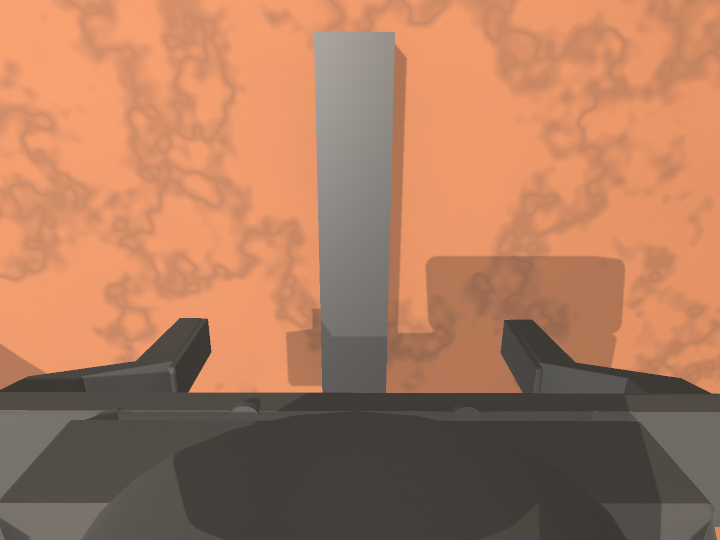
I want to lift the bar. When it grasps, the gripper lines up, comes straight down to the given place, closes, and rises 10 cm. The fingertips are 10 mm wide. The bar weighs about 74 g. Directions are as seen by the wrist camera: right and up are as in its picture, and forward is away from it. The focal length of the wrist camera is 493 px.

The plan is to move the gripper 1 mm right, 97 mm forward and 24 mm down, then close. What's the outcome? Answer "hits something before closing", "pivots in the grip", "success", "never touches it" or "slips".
success
